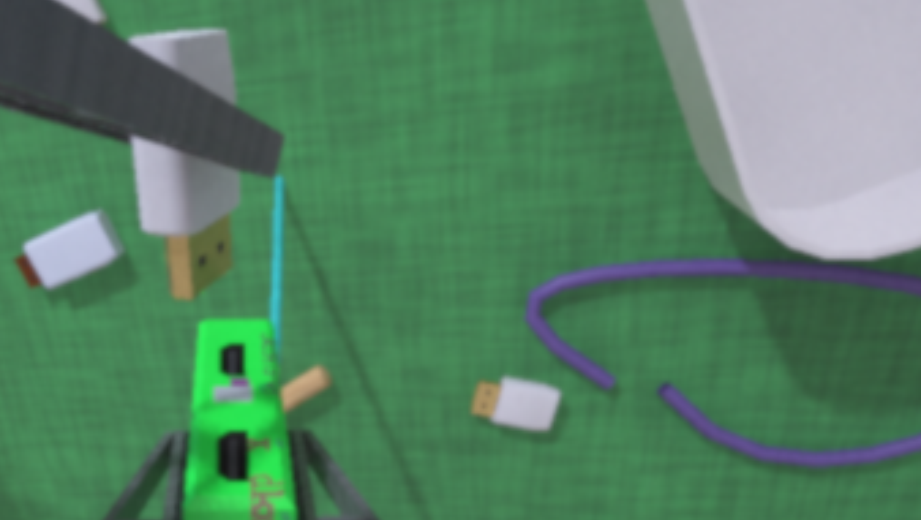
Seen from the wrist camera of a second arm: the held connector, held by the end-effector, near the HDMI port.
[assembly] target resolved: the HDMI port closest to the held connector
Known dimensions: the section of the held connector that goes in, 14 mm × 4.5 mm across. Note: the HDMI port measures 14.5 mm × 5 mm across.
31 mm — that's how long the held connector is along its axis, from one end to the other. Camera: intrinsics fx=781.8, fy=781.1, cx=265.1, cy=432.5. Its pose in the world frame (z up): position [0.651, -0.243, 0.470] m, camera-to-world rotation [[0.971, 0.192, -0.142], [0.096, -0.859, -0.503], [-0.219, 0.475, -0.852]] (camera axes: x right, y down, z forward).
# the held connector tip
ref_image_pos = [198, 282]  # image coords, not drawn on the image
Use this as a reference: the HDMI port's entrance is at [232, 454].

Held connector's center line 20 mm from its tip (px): [187, 130]
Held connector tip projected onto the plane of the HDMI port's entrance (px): [205, 447]
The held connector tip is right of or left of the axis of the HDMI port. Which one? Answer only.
Left
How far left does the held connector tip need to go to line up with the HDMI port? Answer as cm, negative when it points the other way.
-0.4
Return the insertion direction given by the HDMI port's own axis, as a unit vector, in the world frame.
[0.08, -1.00, -0.04]
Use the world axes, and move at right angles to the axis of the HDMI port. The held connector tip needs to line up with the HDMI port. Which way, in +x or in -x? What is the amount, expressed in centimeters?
0.5 cm +x
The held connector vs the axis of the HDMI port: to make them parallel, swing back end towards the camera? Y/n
Yes
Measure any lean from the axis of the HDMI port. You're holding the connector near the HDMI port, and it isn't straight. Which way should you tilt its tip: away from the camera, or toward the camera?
away
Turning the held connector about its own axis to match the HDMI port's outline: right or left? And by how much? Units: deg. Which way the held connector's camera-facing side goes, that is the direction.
22° right
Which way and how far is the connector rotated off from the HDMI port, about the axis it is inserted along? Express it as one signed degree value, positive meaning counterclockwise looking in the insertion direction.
-22°
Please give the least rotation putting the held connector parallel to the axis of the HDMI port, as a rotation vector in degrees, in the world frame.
[2, 0, -2]
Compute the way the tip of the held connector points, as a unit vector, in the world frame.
[0.13, -0.99, -0.01]
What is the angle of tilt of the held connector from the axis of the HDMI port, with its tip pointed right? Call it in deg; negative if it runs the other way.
+2
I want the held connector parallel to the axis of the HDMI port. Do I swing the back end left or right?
Right
